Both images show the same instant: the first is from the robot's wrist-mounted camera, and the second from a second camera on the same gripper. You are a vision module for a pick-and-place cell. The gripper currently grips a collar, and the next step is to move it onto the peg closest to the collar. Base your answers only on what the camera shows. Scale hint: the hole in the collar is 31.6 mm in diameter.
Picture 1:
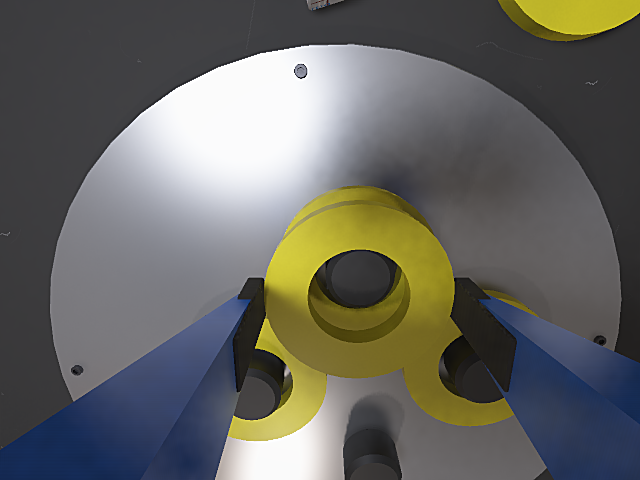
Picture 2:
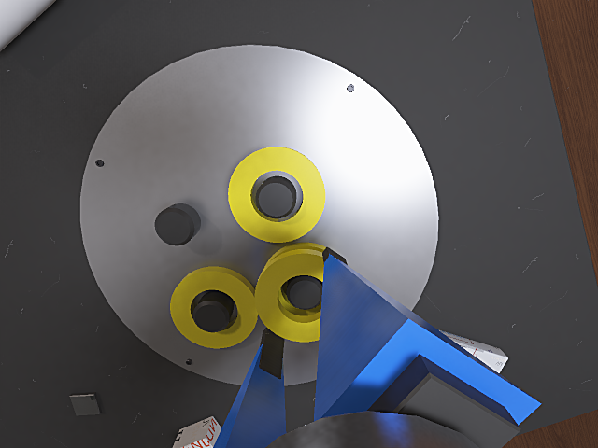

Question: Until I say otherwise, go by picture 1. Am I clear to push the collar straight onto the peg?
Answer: Yes. It's lined up and straight, so slide it straight on.

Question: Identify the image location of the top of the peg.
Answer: (360, 278)

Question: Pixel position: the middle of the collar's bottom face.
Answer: (356, 287)

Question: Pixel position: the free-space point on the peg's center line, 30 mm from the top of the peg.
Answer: (373, 326)

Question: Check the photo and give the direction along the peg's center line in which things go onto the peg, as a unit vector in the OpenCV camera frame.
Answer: [0.00, -0.27, 0.96]

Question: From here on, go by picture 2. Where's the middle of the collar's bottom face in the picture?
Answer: (303, 293)

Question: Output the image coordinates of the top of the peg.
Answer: (305, 294)

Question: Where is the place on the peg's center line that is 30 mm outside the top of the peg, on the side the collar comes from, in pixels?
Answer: (305, 322)

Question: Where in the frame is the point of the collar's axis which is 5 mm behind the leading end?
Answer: (303, 297)

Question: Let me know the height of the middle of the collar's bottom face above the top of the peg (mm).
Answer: 2.9

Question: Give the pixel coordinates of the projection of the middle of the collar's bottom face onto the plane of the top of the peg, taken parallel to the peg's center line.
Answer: (303, 291)

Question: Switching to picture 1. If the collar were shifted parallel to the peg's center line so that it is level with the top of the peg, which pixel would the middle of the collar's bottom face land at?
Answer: (355, 284)

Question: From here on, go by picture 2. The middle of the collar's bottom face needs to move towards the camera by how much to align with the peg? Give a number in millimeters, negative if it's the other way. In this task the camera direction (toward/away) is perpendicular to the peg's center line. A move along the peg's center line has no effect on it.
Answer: -2.5

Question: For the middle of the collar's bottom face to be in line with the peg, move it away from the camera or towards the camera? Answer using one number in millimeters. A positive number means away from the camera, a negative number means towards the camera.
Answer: 2.5
